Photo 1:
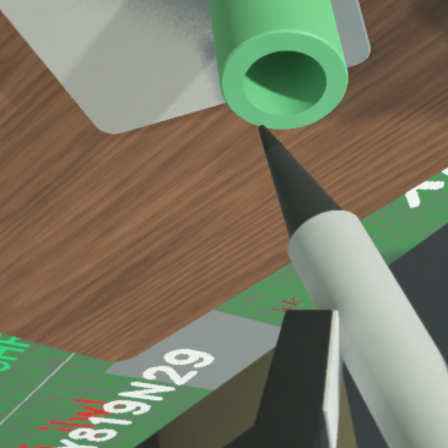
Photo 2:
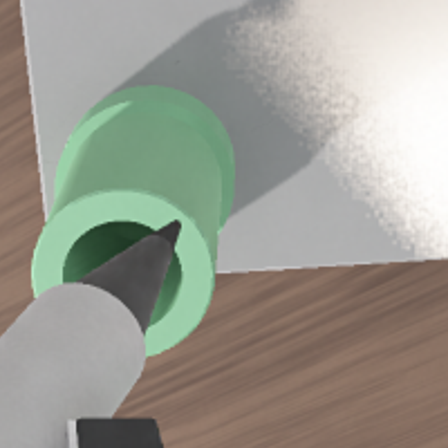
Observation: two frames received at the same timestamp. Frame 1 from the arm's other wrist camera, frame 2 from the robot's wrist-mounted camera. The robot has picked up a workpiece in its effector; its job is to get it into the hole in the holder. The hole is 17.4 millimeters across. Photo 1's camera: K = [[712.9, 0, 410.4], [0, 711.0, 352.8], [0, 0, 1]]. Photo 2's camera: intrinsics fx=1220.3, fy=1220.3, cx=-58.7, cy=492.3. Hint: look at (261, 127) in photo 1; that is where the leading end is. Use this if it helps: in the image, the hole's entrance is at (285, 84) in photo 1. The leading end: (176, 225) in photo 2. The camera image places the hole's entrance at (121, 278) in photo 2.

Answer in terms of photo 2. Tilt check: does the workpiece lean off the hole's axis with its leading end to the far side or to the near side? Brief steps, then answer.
Leading end at (176, 225)
50 mm back along its center line: (34, 404)
If it were straight, that would be at (150, 388)
The difference has a component of 45.0 px to the far side
At about 8.19 px/mm, that's 45.0 / 8.19 = 5.5 mm
Its rear end leans asin(5.5 / 50) = 6° that way, so its leading end points to the near side
Answer: Near side
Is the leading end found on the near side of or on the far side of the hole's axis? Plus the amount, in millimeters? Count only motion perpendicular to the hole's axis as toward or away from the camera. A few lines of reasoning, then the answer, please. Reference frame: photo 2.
Photo 2: leading end at (176, 225), hole at (121, 278)
Photo 1: leading end at (261, 127), hole at (285, 84)
Let g be the gap along the axis, d the offset away from photo 2's camera, and s the offset to the right in photo 2
s ≈ 6.1 mm
In photo 2 it looks -8.7 mm out along the axis: 0.38 g + 0.92 d - 0.04 s = -8.7
In photo 1 it looks 8.0 mm out along the axis: 0.69 g - 0.72 d - 0.07 s = 8.0
Solving: g = 1.8 mm, d = -9.9 mm
Answer: Near side, 9.9 mm
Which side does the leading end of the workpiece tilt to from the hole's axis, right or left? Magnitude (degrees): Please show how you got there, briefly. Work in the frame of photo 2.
Leading end at (176, 225)
50 mm back along its center line: (34, 404)
If it were straight, that would be at (150, 388)
The difference has a component of 110.6 px left
At about 9.29 px/mm, that's 110.6 / 9.29 = 11.9 mm
Its rear end leans asin(11.9 / 50) = 14° that way, so its leading end points right
Answer: Right, 14°
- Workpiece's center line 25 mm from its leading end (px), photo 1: (305, 204)
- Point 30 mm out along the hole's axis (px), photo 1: (307, 198)
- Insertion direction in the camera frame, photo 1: [-0.21, -0.89, 0.41]
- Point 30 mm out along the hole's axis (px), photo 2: (99, 369)
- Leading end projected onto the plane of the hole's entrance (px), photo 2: (177, 220)
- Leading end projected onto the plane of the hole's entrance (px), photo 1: (260, 121)
